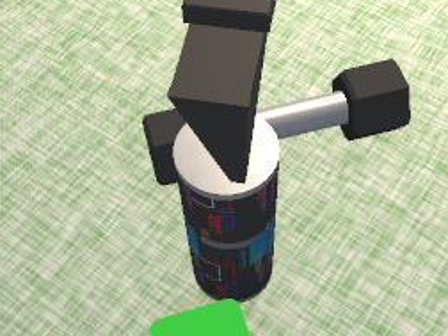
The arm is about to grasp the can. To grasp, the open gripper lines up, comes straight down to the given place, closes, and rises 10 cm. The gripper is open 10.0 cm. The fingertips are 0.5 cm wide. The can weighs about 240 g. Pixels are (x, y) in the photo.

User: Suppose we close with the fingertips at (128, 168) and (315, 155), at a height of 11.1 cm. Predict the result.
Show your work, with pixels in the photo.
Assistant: Way in: clear.
The fingers overlap it by 2.3 cm from their tips.
Width at the pads: 5.0 cm
Once gripped, the pads press on it about 15° from head-on.
Weight: about 240 g
Center of mass: (230, 217), 0.9 cm horizontally from the middle of where it's gripped
The pads can hold that.
Answer: It's held firmly, and lifts cleanly.
